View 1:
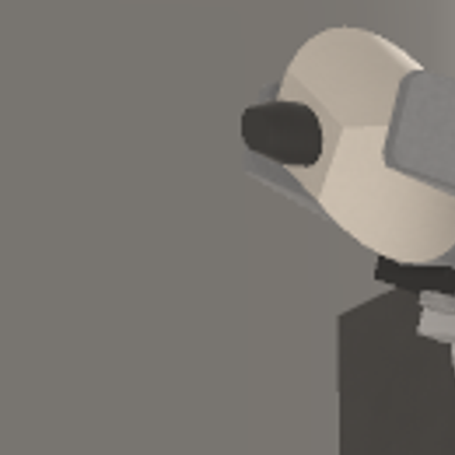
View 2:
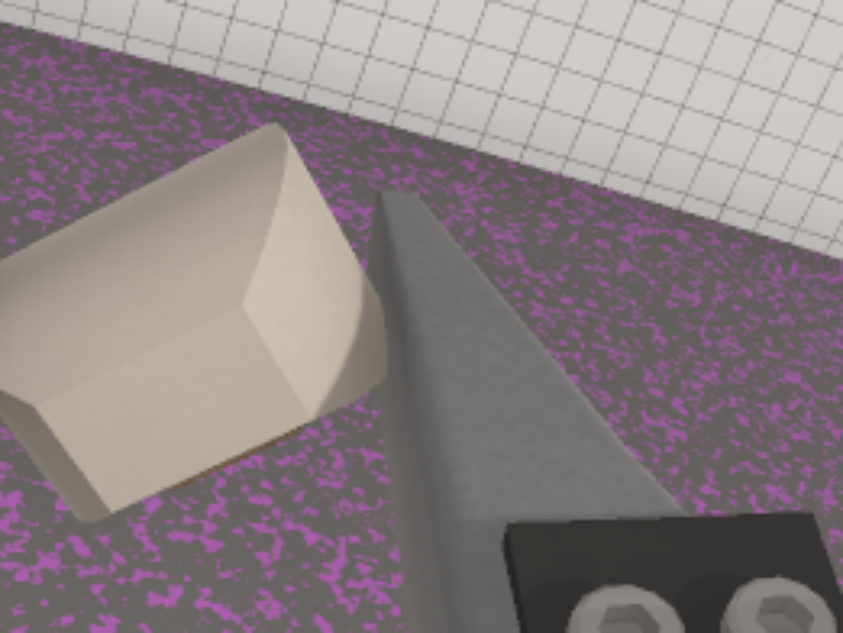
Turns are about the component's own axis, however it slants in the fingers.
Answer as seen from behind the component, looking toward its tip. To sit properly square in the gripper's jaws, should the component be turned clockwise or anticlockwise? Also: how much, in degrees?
Clockwise, 29 deg
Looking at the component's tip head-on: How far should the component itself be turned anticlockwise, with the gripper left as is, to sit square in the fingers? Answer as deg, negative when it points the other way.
+29
